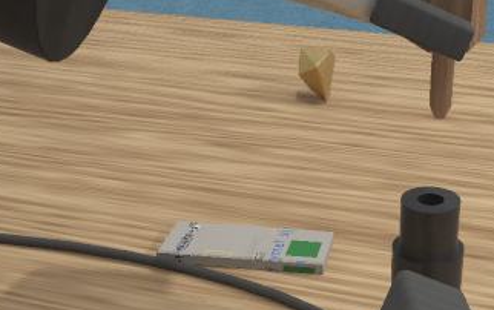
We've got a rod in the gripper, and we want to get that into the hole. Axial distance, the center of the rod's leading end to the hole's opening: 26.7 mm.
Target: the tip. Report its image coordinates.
(439, 116)
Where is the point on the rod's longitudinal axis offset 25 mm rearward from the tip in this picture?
(445, 16)
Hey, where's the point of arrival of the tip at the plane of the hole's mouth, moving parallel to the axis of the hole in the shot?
(433, 213)
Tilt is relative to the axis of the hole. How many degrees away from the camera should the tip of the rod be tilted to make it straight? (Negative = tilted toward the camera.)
-7°
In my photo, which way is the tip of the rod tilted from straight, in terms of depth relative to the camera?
Away from the camera
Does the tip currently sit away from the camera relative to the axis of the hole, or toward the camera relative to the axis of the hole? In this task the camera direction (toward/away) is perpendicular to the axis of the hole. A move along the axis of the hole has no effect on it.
Toward
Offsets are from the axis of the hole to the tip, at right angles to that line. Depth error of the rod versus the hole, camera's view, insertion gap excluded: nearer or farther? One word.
nearer
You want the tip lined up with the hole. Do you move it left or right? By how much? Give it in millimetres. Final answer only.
Left, 1.1 mm
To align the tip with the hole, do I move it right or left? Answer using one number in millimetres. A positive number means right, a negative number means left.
-1.1
